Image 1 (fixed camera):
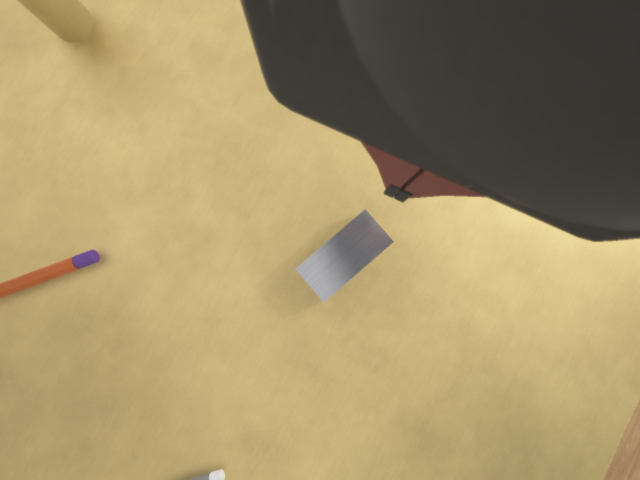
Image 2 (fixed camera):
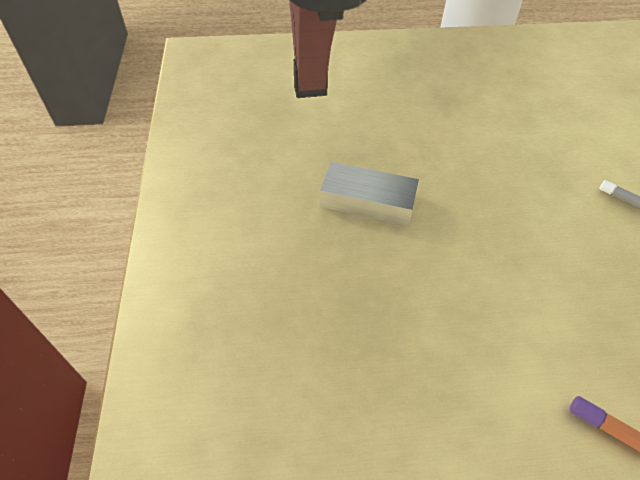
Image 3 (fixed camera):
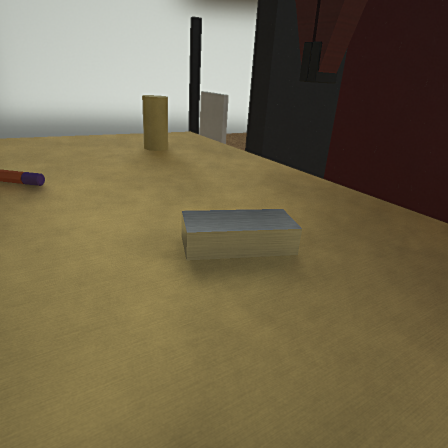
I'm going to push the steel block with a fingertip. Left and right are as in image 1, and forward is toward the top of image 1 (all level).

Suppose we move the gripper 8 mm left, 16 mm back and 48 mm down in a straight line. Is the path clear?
Yes.
